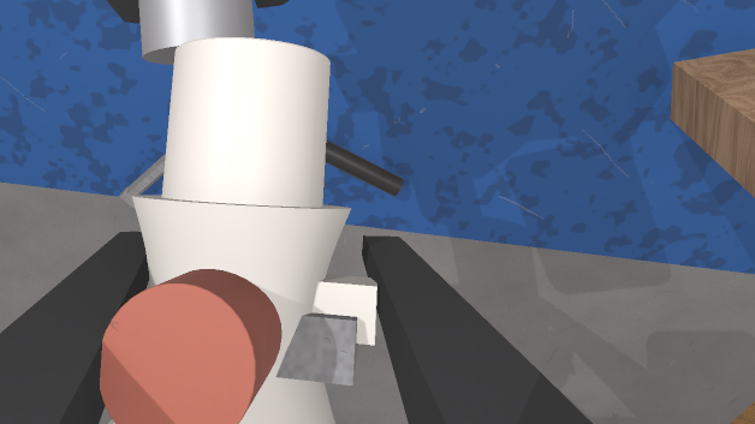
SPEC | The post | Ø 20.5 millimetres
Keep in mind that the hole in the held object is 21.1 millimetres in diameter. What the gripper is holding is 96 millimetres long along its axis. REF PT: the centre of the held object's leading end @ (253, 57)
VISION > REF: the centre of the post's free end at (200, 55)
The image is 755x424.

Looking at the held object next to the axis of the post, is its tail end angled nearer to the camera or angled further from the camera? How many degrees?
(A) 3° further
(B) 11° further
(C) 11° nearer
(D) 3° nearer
D
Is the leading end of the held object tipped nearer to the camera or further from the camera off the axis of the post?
Further
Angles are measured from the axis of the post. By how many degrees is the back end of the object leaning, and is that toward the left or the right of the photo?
9°, toward the left.
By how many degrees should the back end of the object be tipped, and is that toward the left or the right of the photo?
9°, toward the right.
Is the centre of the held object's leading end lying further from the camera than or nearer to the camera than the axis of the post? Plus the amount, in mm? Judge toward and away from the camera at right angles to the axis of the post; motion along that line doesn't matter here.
Nearer, 6.2 mm
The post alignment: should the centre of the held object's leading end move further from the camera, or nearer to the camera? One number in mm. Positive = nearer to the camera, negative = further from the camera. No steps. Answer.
-6.2
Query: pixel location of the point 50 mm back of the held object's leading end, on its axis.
(232, 357)
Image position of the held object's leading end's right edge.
(329, 64)
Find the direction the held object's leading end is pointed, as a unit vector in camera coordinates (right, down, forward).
[0.06, -0.99, 0.13]
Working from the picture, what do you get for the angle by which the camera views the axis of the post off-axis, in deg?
80°
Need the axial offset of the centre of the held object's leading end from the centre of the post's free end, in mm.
2.2 mm
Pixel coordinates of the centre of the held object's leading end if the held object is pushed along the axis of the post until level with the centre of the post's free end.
(252, 45)
